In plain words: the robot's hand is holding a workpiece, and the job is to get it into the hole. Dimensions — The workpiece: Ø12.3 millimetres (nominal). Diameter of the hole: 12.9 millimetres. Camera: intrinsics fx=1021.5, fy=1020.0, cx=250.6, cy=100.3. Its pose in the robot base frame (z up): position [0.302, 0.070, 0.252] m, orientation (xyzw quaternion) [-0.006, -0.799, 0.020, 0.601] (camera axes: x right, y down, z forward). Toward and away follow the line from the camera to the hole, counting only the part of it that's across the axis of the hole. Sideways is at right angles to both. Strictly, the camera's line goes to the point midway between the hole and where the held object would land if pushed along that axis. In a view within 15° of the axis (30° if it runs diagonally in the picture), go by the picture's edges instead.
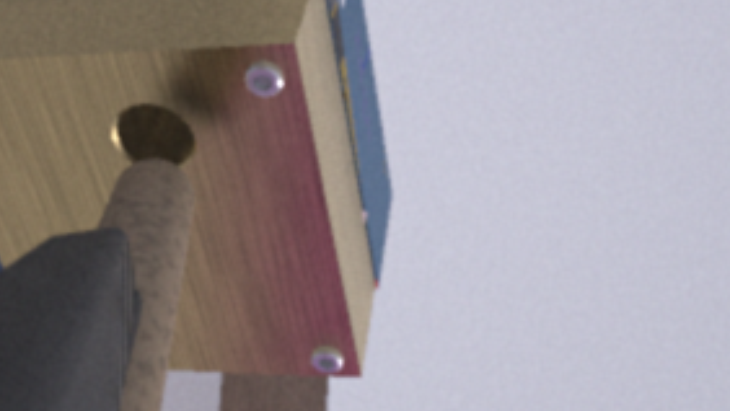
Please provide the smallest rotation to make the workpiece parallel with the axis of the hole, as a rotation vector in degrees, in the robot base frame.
[-9, 12, 21]
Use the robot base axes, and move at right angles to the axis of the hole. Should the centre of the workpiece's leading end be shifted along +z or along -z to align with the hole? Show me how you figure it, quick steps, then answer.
Move right ≈ -3.7 mm, along [-0.32, 0.43, 0.84]
Move farther from the camera ≈ -0.2 mm, along [-0.50, 0.68, -0.54]
z: -3.7 × 0.84 + -0.2 × -0.54 = -3.0 mm
Final answer: -z
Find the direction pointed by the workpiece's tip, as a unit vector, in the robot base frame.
[-0.93, -0.26, -0.26]
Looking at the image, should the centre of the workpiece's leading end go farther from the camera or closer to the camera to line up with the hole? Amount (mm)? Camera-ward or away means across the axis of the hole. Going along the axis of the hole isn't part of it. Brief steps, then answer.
Tip at (153, 198), hole at (154, 139)
Gap along the axis ≈ 11.9 mm
Pushed straight in, it lands at (174, 149)
Its miss has a component of 0.8 px farther from the camera
Scale that way ≈ 4.67 px/mm
Offset = 0.8 / 4.67 = 0.2 mm
Final answer: 0.2 mm closer
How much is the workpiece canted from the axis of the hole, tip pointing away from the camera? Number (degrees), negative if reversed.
26
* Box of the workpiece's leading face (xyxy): [113, 159, 194, 236]
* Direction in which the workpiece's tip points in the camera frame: [0.00, -0.23, 0.97]
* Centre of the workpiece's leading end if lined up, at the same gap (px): (131, 187)
